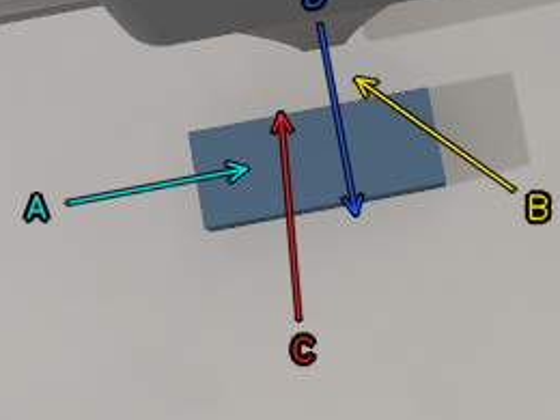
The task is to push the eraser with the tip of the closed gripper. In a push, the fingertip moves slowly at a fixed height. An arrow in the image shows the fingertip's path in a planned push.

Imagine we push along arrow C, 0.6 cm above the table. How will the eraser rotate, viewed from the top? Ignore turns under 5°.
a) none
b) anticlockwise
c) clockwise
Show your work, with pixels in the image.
The push goes from [298, 319] to [280, 114].
In the image, it goes mostly up.
The center of mass is at [318, 160].
The push's line passes left of the center of mass.
Pushing up, left of the center of mass, turns it clockwise.
Answer: c
